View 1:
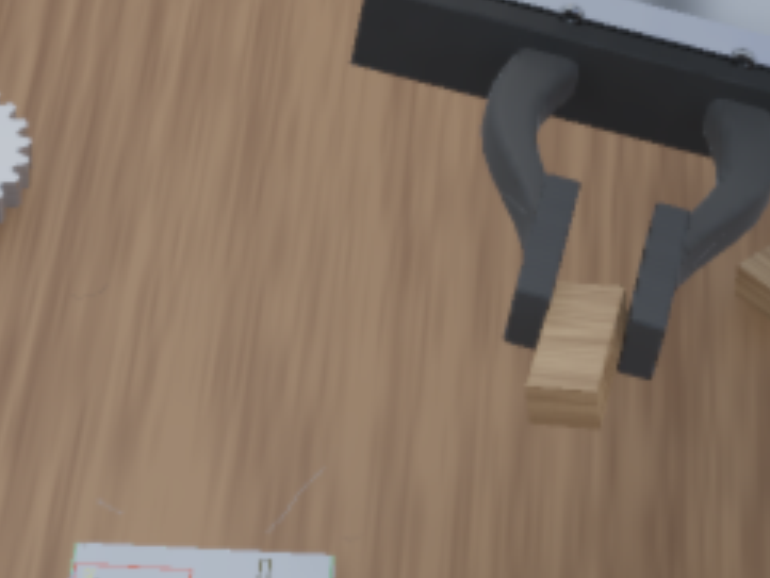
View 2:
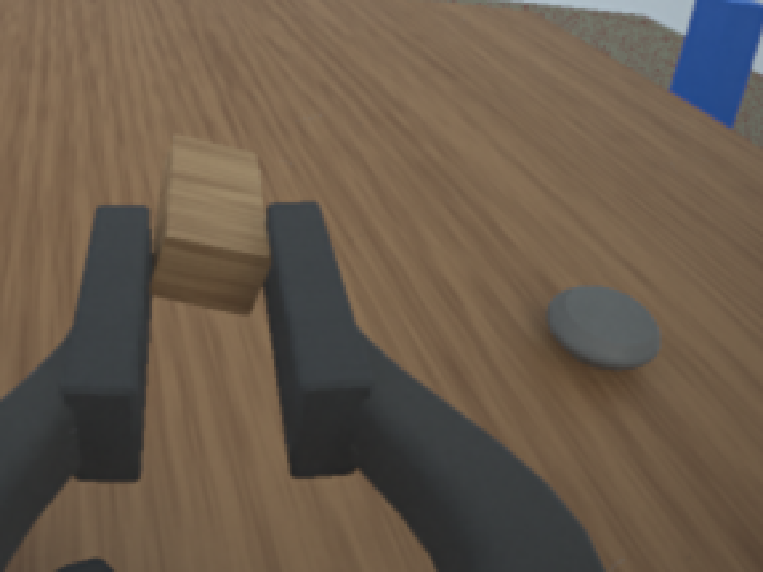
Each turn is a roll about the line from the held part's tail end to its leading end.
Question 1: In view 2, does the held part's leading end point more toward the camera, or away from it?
Away
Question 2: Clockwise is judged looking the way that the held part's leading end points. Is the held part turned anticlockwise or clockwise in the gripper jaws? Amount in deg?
15.4° clockwise
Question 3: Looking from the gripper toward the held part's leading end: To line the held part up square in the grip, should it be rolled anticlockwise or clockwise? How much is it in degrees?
15.4° anticlockwise
